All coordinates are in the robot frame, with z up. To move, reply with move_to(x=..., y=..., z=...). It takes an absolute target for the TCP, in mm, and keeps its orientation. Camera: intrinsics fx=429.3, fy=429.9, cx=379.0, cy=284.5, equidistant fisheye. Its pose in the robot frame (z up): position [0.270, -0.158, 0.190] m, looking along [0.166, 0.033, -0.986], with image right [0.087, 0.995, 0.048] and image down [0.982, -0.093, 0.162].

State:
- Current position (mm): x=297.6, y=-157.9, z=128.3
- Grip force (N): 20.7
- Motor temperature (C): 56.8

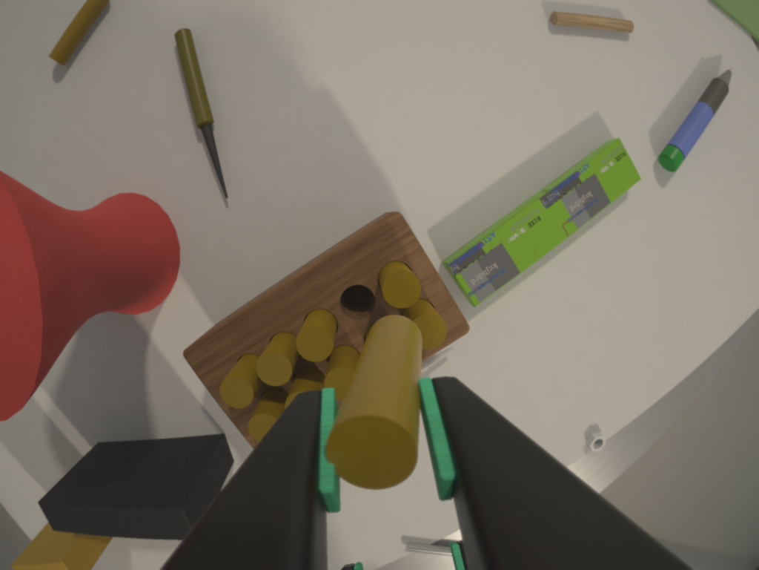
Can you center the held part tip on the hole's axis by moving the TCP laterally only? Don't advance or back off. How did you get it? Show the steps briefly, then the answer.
Now at x=297.6, y=-157.9, z=128.3
Move by x=3.2, y=-8.4, z=0.0
x: 297.6 + 3.2 = 300.8
y: -157.9 - 8.4 = -166.3
z: 128.3 + 0.0 = 128.3
Answer: move_to(x=300.8, y=-166.3, z=128.3)
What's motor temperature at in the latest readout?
56.8 C
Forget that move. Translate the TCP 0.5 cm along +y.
move_to(x=297.6, y=-152.9, z=128.3)
